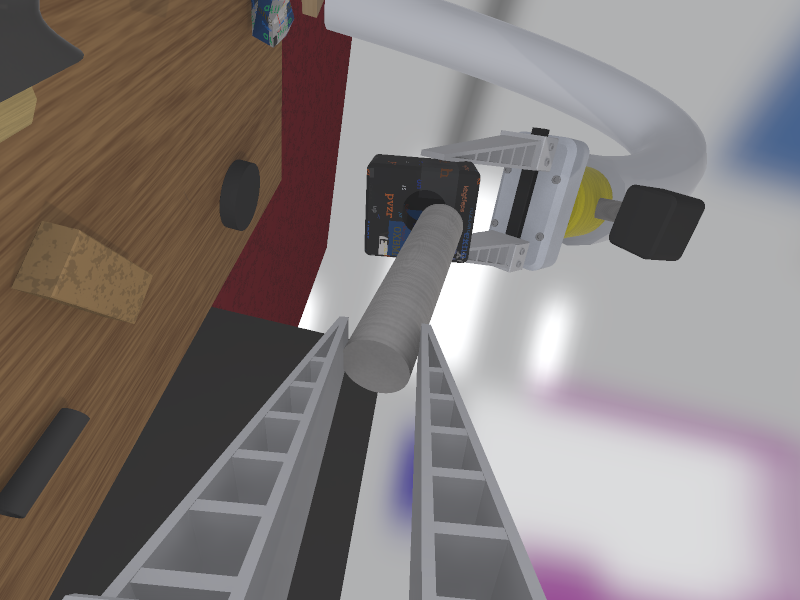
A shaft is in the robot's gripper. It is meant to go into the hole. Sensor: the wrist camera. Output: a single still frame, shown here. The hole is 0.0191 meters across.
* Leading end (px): x=440, y=225
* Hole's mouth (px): x=424, y=213
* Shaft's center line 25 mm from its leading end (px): x=427, y=254
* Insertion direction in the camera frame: [0.05, -0.46, 0.89]
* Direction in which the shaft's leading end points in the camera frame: [0.27, -0.57, 0.77]
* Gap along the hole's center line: 5 mm
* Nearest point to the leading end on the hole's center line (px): x=424, y=216
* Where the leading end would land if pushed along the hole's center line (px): x=440, y=221

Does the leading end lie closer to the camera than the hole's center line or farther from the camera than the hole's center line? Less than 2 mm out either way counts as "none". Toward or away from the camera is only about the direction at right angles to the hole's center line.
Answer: Farther

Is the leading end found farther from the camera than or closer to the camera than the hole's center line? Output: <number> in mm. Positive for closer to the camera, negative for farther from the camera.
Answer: -4

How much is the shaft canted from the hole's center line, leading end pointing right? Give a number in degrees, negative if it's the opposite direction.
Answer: 14

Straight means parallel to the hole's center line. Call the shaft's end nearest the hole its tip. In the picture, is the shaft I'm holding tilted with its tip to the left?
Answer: No

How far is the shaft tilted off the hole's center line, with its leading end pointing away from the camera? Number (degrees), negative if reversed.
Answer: -8

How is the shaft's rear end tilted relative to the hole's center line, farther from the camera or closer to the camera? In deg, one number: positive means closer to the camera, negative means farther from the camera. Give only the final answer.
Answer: -8
